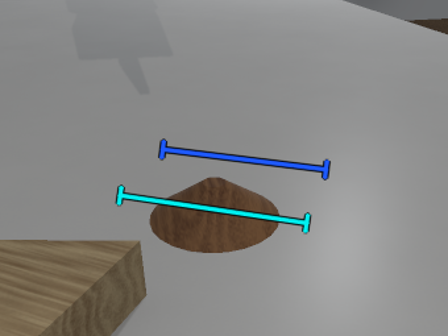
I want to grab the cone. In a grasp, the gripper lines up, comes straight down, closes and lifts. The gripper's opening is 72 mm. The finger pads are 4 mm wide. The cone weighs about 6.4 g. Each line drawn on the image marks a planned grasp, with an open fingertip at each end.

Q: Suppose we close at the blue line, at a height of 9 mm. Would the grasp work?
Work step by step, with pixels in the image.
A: Open fingertips: [162, 149] and [326, 169]
Way in: clear.
Between the pads: nothing. They close 20 mm to the side of it.
Answer: No.
